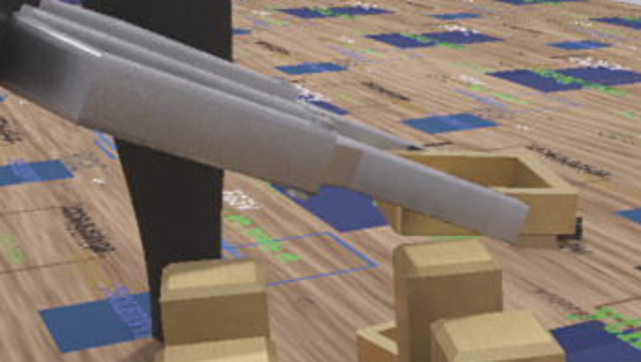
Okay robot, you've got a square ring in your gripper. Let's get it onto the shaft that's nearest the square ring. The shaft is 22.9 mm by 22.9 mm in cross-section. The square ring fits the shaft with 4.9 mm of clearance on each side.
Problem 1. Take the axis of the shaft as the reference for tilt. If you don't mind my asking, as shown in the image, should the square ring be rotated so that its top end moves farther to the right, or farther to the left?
Its top end should move 5.4° farther to the left.

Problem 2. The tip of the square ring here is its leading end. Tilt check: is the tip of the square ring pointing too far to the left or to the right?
left

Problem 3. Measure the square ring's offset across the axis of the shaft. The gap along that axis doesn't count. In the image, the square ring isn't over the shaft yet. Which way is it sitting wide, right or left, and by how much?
Right, 5 mm

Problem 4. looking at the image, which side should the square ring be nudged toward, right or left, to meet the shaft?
left
